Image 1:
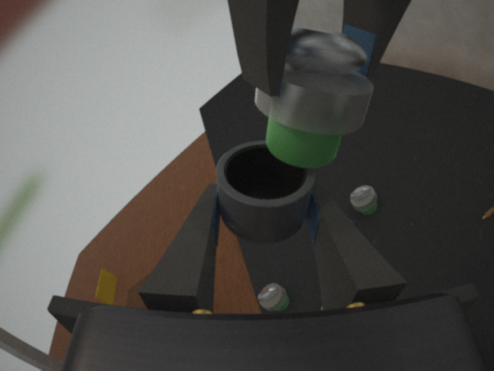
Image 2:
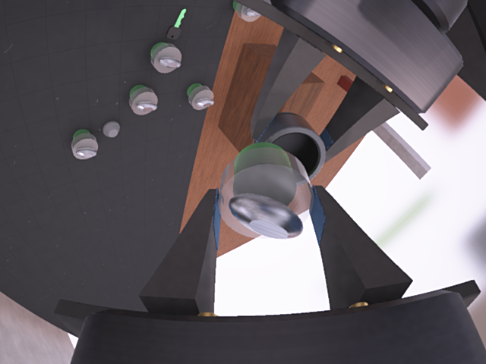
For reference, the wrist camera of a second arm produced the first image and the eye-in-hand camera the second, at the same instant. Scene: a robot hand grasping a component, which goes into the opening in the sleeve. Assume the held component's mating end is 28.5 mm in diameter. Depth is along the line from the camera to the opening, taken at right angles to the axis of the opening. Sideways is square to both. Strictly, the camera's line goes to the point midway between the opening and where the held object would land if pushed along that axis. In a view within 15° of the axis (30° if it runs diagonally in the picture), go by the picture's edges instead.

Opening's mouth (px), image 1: (265, 168)
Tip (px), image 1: (300, 147)
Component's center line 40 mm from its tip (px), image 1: (321, 48)
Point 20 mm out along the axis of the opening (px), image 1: (267, 123)
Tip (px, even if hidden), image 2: (262, 166)
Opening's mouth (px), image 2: (292, 159)
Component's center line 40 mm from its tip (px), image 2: (268, 219)
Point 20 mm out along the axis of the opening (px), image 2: (303, 180)
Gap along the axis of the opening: 3.4 mm
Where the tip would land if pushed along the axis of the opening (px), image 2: (261, 162)
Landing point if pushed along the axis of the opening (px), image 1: (299, 153)

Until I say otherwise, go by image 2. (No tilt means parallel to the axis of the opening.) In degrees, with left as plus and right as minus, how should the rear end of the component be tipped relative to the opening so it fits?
-5°

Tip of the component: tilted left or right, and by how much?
Right by 5°

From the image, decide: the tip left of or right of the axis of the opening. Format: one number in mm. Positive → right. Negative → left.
-16.2

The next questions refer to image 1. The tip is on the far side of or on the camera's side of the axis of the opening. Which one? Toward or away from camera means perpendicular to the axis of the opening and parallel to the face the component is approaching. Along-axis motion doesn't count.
Far side

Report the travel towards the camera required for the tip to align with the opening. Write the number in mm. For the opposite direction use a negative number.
11.5

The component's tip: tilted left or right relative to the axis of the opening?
Left

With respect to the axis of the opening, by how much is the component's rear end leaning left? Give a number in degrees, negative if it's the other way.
-4
